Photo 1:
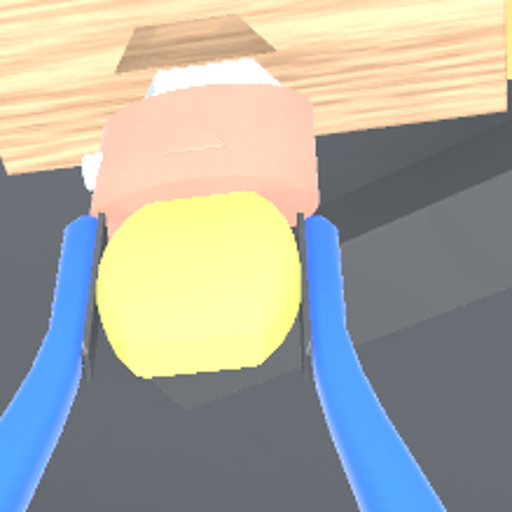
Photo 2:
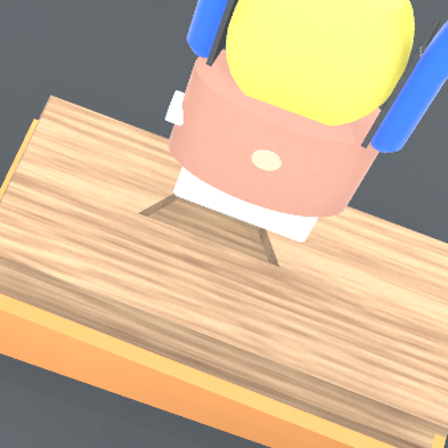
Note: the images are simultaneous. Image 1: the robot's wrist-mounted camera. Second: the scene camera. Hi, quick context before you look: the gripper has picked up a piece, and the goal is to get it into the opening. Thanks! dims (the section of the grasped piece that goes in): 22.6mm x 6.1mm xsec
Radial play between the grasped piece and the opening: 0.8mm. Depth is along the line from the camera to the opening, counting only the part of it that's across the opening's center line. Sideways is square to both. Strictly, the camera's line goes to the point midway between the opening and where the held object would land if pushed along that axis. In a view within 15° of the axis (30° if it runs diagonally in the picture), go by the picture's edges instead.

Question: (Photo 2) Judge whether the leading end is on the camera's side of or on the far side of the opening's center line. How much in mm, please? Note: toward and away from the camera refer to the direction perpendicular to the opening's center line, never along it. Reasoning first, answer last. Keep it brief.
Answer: Photo 2: leading end at (242, 205), opening at (214, 222)
Photo 1: leading end at (208, 81), opening at (190, 42)
Let g be the gap along the axis, d the offset away from photo 2's camera, and s the offset to the right in photo 2
s ≈ 3.0 mm
In photo 2 it looks 4.4 mm out along the axis: 0.57 g + 0.82 d - 0.01 s = 4.4
In photo 1 it looks 5.4 mm out along the axis: 0.55 g - 0.82 d - 0.16 s = 5.4
Solving: g = 9.2 mm, d = -1.0 mm
Answer: Camera's side, 1.0 mm
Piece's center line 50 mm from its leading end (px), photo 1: (196, 339)
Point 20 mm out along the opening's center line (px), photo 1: (184, 122)
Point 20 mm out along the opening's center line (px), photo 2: (244, 155)
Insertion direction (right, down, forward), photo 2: [-0.10, 0.46, 0.88]
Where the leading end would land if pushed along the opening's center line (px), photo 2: (228, 234)
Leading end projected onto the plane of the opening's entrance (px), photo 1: (210, 46)
